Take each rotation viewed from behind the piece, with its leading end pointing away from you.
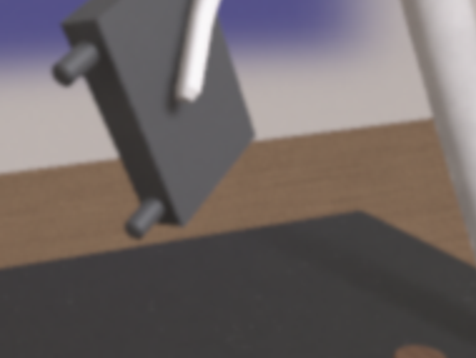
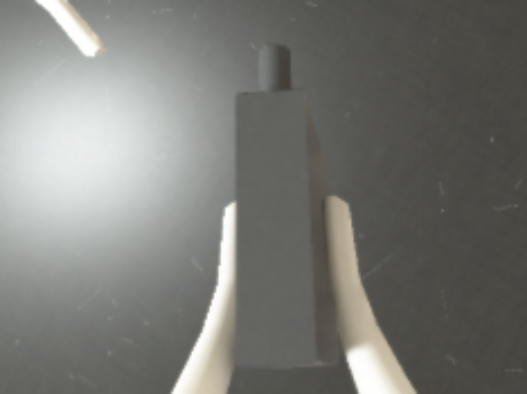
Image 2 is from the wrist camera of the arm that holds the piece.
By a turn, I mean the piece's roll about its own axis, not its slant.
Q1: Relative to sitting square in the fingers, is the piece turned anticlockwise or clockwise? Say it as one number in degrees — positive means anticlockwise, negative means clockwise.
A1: 7
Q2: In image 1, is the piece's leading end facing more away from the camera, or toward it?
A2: Toward
